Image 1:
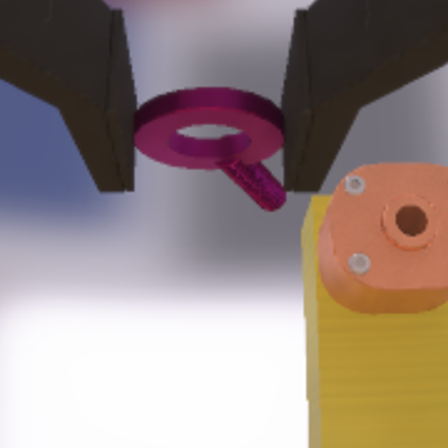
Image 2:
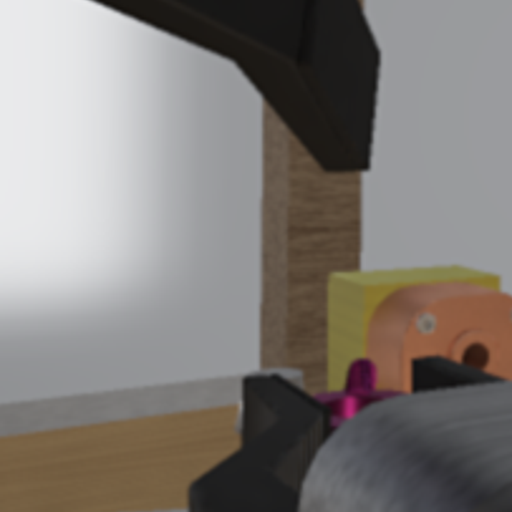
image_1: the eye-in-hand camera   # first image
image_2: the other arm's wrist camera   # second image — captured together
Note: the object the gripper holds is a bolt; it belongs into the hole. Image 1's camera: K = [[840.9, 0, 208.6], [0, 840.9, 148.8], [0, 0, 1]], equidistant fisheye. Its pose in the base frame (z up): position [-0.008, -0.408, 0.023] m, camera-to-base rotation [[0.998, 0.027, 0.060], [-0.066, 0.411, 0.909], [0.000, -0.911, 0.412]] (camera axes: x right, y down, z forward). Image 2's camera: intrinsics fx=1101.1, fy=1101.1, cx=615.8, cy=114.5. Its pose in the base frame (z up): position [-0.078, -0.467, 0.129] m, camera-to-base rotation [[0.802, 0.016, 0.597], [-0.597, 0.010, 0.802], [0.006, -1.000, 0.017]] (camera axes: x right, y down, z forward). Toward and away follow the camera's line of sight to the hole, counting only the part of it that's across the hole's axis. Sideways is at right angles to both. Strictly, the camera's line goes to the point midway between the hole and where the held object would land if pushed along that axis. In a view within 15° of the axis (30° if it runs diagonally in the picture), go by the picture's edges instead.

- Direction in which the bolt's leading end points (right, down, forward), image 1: [0.37, 0.36, 0.86]
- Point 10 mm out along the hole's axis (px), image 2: (496, 365)
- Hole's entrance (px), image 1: (411, 220)
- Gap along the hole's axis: 9 mm
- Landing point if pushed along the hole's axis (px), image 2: (347, 363)
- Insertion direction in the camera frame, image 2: [-0.54, 0.01, 0.84]
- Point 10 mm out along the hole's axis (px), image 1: (423, 203)
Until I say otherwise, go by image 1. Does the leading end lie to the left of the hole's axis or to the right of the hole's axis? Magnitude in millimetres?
Left, 27 mm
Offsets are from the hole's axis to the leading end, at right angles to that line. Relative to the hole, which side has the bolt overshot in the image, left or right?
Left
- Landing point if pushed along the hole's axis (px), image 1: (269, 213)
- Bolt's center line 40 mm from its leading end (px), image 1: (191, 114)
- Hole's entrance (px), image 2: (475, 357)
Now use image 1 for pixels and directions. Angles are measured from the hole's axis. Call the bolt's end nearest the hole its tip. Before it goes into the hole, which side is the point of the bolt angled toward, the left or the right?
It's angled toward the right.
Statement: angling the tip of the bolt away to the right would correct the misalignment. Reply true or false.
false
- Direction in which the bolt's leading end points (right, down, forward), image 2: [-0.19, -0.01, 0.98]
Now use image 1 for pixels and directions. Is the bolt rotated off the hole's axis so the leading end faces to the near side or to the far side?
Far side
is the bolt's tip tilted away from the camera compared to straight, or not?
yes
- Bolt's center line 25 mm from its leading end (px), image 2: (357, 404)
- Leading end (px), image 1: (272, 197)
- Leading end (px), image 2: (362, 371)
